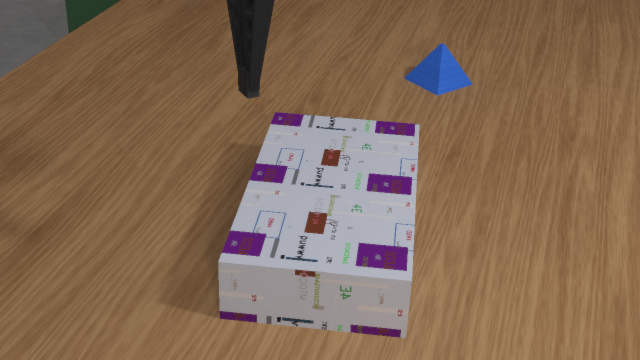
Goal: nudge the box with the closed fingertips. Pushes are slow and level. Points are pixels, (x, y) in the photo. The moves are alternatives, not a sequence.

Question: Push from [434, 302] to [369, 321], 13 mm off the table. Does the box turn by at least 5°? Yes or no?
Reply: Yes

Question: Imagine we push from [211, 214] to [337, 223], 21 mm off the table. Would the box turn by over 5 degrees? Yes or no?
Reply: Yes

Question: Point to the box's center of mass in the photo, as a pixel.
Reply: [331, 209]

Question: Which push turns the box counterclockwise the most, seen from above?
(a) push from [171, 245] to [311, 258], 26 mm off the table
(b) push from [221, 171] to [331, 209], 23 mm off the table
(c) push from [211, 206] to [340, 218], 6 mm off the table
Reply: (a)

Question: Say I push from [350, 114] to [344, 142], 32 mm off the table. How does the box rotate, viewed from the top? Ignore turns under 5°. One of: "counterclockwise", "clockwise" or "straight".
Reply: straight

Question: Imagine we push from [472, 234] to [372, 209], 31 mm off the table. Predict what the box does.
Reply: It slides along with almost no turn.

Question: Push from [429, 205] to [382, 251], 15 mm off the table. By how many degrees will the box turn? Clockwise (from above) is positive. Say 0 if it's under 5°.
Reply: 11

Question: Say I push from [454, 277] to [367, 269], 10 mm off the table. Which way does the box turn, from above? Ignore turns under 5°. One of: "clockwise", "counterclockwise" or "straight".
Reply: clockwise
